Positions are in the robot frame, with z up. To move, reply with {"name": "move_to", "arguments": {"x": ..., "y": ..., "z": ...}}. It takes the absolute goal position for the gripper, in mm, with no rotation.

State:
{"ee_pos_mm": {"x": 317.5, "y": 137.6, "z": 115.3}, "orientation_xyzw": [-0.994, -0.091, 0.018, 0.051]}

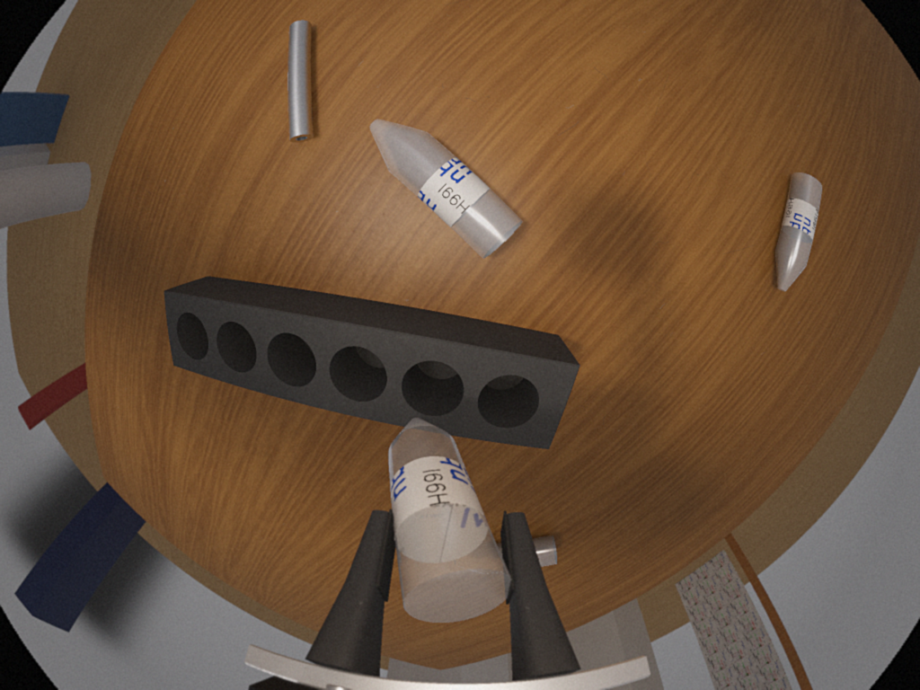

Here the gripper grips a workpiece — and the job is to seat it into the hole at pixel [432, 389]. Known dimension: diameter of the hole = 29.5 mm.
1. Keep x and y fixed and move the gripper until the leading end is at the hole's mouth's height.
{"name": "move_to", "arguments": {"x": 317.5, "y": 137.6, "z": 103.6}}
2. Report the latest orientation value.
[-0.994, -0.091, 0.018, 0.051]
